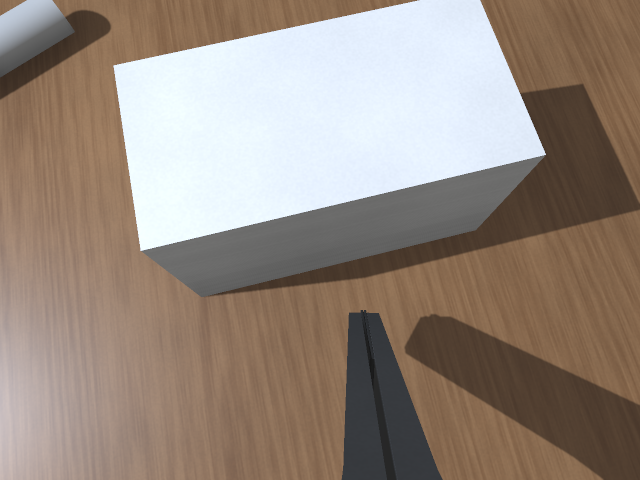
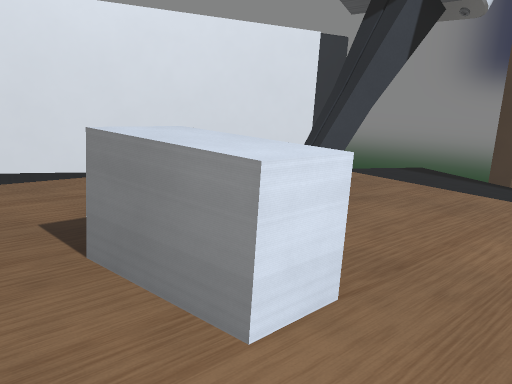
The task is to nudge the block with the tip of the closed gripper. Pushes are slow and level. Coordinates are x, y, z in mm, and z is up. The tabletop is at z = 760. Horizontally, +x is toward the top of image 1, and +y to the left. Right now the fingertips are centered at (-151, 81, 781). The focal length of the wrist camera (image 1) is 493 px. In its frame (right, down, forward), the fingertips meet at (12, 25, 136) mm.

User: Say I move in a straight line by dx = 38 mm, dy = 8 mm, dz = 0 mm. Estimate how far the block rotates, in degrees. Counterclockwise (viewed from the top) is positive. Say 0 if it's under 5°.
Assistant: 0

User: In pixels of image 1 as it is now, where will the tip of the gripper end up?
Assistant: (332, 204)
